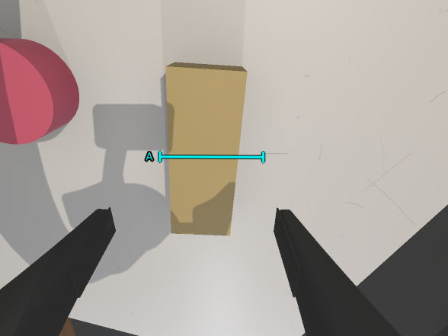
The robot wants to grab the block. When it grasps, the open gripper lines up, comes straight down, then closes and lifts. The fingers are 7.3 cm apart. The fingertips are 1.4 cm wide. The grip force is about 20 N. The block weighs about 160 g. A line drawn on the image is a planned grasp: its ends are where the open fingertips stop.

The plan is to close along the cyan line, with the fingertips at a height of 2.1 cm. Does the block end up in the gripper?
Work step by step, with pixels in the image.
Open fingertips: [160, 156] and [263, 157]
Way in: clear.
The fingers overlap it by 1.1 cm from their tips.
Width at the pads: 4.5 cm
Once gripped, the pads press on it head-on.
Weight: about 160 g
Center of mass: [204, 155], 0.2 cm horizontally from the middle of where it's gripped
The pads can hold that.
Answer: Yes
